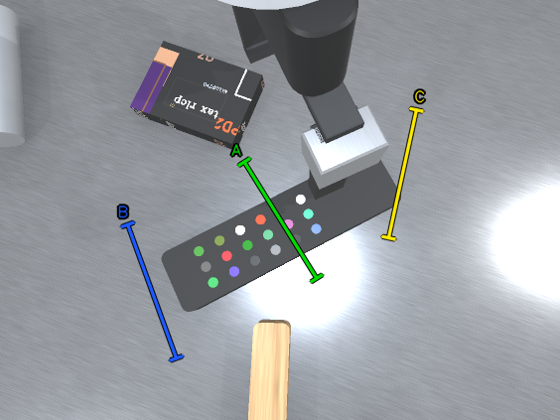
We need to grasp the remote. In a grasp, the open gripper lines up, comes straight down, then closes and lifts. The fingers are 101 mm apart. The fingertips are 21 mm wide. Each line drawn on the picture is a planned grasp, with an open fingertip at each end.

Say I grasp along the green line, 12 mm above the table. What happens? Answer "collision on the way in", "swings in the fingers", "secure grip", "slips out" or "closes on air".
secure grip
